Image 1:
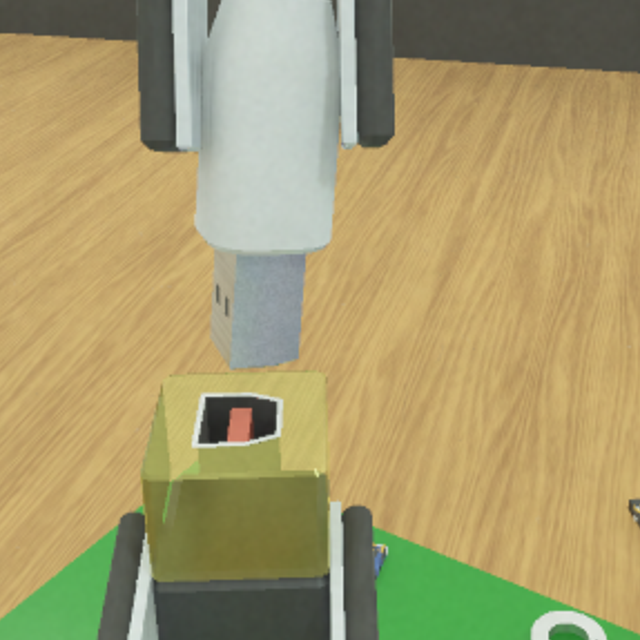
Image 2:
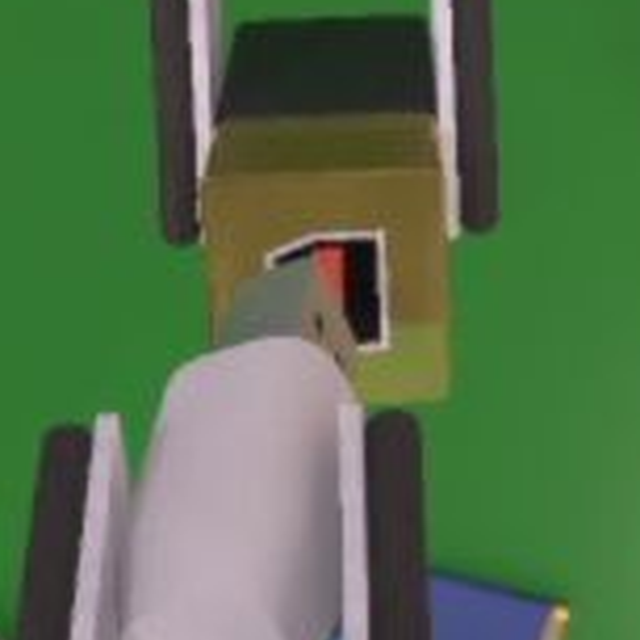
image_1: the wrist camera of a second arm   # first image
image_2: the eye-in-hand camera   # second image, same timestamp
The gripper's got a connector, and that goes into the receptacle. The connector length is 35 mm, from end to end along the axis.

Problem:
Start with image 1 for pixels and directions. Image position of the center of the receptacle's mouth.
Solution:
(239, 418)
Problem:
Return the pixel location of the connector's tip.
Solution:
(255, 352)
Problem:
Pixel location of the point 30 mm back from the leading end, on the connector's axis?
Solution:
(274, 53)
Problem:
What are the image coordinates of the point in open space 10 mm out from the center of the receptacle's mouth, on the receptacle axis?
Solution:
(233, 336)
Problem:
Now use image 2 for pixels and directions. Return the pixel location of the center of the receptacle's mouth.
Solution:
(327, 293)
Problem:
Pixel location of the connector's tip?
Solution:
(290, 313)
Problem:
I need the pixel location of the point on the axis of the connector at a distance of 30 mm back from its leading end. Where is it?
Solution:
(223, 598)
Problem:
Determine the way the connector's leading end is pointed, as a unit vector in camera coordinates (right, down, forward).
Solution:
[0.06, -0.38, 0.92]
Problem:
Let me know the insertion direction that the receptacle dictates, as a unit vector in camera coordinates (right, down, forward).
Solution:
[-0.03, -0.24, 0.97]
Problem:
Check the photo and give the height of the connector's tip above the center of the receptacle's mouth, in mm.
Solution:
10 mm
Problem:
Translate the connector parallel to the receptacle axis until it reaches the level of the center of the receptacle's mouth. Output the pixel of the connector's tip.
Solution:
(294, 259)
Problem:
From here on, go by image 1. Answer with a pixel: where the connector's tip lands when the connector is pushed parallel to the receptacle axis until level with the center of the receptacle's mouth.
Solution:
(259, 434)
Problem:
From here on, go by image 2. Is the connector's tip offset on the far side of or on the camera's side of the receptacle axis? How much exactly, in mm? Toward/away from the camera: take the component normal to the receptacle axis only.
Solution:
Camera's side, 3 mm
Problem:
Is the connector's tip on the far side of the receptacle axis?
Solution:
No
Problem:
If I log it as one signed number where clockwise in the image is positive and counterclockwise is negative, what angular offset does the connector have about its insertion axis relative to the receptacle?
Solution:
-18.9°
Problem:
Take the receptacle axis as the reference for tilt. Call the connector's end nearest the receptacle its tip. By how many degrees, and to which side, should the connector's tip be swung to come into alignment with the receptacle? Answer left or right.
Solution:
4.8 degrees, left
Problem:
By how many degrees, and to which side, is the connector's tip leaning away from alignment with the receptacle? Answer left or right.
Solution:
4.8 degrees, right
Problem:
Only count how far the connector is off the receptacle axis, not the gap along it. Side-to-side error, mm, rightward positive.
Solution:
-3 mm
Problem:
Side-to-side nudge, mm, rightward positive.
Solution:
3 mm
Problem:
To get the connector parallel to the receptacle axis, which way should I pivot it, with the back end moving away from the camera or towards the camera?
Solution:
Towards
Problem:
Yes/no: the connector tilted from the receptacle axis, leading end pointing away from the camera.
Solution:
No
